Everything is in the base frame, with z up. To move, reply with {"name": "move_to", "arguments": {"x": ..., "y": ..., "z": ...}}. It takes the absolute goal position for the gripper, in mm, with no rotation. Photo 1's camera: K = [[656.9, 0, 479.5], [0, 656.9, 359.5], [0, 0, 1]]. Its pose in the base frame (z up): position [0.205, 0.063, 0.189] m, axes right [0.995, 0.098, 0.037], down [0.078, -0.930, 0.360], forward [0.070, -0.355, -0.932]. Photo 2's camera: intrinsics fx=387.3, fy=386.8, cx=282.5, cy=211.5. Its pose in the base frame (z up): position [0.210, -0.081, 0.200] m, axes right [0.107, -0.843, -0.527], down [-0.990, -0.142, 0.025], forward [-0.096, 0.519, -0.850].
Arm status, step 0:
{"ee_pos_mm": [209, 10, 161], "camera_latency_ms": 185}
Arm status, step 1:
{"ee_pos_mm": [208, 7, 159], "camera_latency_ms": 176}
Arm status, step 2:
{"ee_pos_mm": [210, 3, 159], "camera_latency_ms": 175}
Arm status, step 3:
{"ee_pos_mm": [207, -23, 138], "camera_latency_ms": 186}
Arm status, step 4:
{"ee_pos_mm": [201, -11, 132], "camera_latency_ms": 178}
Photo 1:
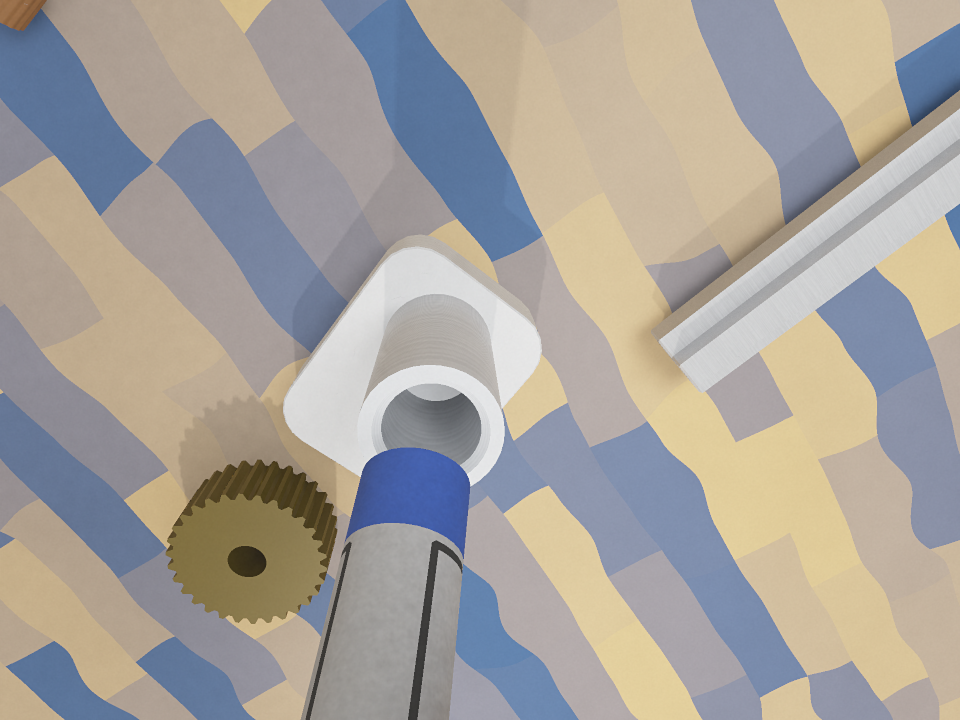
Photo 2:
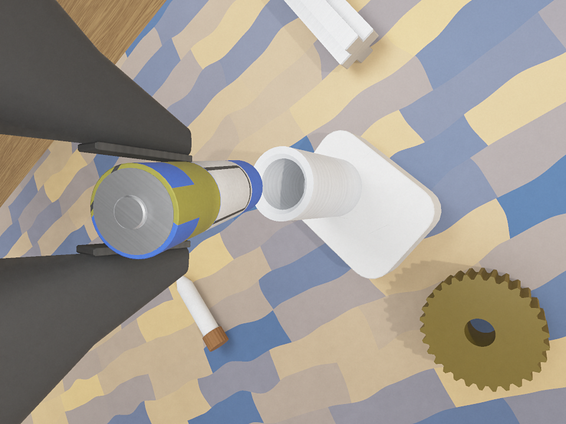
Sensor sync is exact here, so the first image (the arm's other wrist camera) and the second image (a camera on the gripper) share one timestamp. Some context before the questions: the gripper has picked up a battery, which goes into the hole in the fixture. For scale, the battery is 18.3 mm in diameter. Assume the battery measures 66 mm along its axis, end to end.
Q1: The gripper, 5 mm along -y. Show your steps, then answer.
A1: Now at [201, -11, 132]
Move by [0, -5, 0]
x: 201 + 0 = 201
y: -11 - 5 = -16
z: 132 + 0 = 132
Answer: {"name": "move_to", "arguments": {"x": 201, "y": -16, "z": 132}}
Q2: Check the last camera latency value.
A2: 178 ms
